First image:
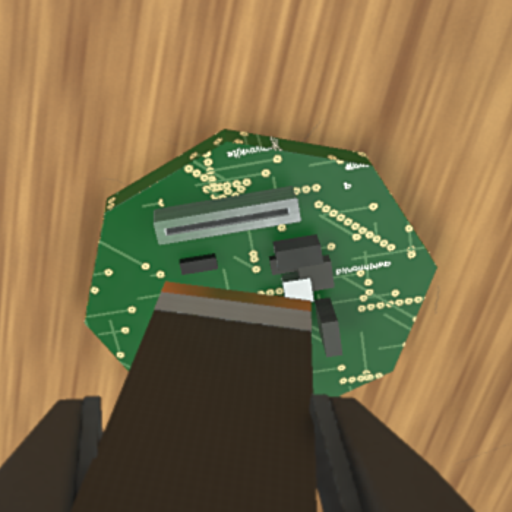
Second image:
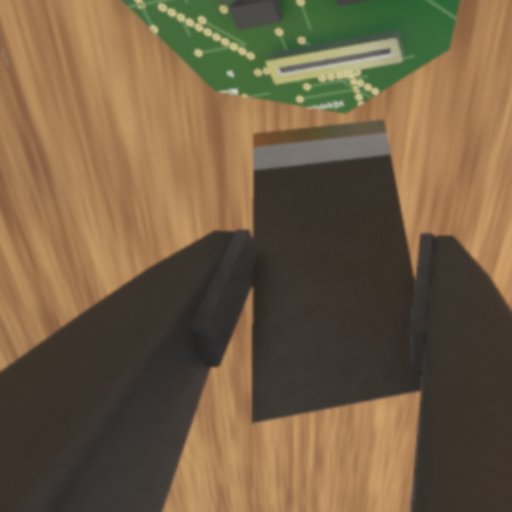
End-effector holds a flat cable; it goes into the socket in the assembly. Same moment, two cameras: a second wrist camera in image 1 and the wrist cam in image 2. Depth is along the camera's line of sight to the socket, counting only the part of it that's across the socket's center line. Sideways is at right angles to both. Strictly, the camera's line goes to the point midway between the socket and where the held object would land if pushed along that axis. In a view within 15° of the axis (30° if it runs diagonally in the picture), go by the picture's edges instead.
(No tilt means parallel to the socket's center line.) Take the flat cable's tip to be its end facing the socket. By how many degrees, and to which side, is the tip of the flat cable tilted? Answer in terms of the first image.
9° to the right
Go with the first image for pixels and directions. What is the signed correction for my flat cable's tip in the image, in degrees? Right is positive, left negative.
-9°
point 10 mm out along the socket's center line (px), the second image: [327, 81]
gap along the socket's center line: 25 mm
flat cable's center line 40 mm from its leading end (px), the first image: [206, 448]
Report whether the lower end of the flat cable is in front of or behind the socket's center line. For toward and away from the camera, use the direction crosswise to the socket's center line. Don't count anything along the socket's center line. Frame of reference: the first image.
in front
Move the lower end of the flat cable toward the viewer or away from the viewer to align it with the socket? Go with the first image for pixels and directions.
away
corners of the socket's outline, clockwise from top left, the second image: [278, 68], [389, 48], [391, 54], [280, 74]
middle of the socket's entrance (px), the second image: [334, 61]
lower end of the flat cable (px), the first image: [236, 292]
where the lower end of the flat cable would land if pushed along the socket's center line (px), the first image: [223, 211]
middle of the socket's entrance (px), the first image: [226, 221]
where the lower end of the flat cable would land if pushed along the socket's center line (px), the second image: [338, 71]
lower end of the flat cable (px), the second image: [320, 127]
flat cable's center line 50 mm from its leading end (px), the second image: [341, 352]
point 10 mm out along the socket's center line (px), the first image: [231, 250]
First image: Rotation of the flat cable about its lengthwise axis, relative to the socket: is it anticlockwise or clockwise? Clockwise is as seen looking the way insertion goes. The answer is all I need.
clockwise
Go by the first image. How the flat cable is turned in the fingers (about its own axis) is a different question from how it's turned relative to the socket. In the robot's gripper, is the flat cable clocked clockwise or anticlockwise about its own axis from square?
clockwise
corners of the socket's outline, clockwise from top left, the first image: [165, 229], [288, 208], [288, 214], [166, 234]
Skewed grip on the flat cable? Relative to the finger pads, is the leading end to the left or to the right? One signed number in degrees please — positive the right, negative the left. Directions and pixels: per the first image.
13
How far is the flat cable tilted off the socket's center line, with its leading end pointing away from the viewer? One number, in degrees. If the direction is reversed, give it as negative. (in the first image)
14
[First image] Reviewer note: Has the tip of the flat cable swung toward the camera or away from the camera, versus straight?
The tip has swung 14° away from the camera.
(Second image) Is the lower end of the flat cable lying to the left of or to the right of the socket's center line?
right
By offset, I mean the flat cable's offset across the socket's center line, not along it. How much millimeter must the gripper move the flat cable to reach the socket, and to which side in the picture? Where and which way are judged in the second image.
2 mm to the left
